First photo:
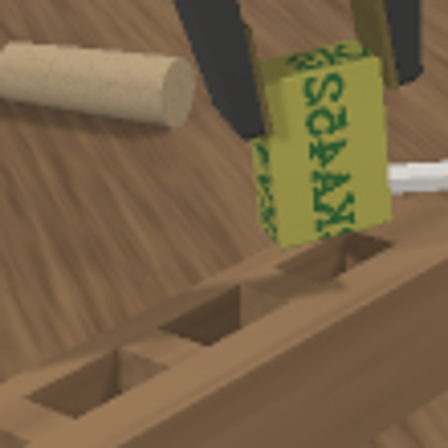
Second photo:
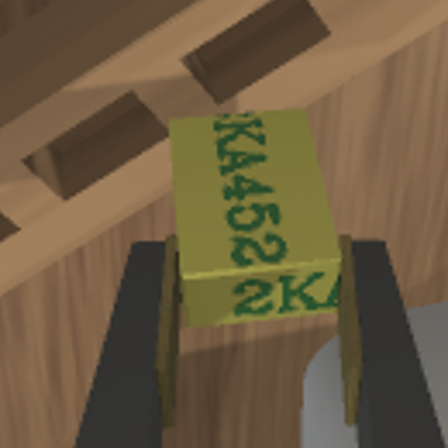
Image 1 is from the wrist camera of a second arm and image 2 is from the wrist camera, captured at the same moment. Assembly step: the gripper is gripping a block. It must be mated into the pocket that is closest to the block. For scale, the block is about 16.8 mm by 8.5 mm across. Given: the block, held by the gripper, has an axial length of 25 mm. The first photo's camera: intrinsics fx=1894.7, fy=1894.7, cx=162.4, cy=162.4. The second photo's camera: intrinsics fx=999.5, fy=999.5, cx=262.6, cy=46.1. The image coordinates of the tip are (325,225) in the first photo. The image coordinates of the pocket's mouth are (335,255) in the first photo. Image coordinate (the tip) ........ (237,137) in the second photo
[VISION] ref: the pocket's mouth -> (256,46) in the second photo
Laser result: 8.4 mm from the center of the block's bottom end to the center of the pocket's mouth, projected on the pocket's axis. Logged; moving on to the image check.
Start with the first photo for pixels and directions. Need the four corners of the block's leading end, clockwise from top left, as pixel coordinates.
(263,227), (367,201), (388,222), (282,249)
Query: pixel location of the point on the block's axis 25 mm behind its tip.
(311,61)
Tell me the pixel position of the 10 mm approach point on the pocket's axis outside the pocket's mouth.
(334,192)
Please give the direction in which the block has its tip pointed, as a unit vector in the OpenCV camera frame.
[0.12, 0.90, 0.42]
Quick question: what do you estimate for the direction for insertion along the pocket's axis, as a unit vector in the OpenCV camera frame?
[0.05, 0.93, 0.36]
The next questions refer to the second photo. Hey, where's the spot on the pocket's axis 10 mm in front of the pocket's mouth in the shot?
(273,91)
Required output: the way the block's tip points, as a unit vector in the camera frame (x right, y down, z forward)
[-0.13, -0.59, 0.80]
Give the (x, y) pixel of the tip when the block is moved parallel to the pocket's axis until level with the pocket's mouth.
(224,97)
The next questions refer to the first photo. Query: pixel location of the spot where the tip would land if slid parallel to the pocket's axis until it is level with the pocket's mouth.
(326,279)
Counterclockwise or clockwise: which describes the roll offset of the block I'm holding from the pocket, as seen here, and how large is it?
Clockwise, 30°.
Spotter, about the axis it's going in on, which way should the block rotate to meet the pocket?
Counterclockwise
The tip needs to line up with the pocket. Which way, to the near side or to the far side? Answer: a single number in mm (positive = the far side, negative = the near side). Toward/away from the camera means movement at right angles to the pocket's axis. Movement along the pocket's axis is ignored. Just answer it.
9
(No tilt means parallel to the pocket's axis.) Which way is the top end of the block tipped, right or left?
It's tipped left.
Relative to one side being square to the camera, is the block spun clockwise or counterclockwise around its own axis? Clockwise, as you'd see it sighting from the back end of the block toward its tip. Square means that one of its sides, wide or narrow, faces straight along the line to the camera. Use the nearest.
Counterclockwise
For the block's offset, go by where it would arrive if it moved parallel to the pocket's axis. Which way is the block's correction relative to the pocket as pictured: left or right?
Right
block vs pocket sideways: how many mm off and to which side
1 mm, left
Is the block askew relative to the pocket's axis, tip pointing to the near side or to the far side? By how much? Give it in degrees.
Far side, 4 degrees
